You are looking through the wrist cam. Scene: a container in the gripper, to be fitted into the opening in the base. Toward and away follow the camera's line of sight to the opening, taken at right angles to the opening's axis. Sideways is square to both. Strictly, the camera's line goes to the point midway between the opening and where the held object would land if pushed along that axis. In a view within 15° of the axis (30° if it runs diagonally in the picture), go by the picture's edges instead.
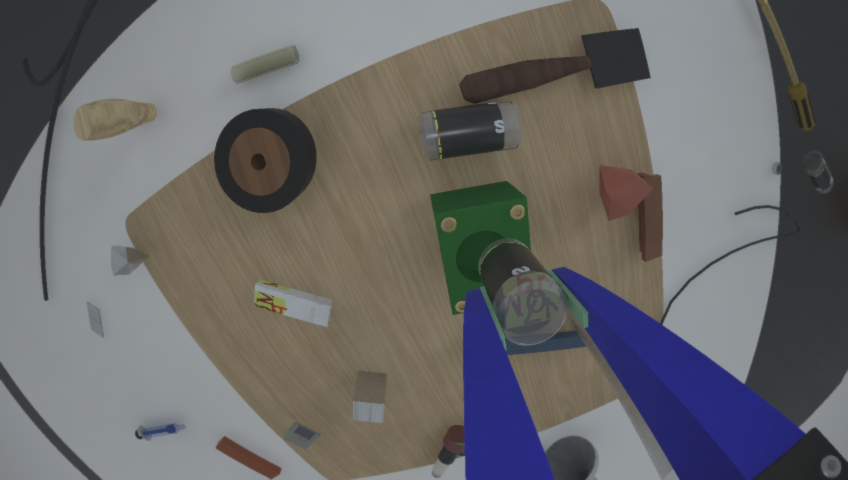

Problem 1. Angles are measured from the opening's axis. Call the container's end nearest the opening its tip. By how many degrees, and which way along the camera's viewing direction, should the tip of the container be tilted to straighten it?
5° toward the camera
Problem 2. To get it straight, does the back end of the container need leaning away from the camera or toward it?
Away from the camera
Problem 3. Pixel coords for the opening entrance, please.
[484, 257]
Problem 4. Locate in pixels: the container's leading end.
[504, 263]
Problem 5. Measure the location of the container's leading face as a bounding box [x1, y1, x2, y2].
[482, 241, 526, 284]
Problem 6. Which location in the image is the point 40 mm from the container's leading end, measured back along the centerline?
[529, 307]
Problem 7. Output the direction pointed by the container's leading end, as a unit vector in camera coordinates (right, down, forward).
[0.01, -0.30, 0.95]
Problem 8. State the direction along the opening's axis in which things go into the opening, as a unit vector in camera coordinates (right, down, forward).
[-0.04, -0.37, 0.93]
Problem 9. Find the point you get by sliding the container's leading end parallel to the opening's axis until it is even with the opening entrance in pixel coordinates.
[498, 252]
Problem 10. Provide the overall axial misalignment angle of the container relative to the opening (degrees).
5°
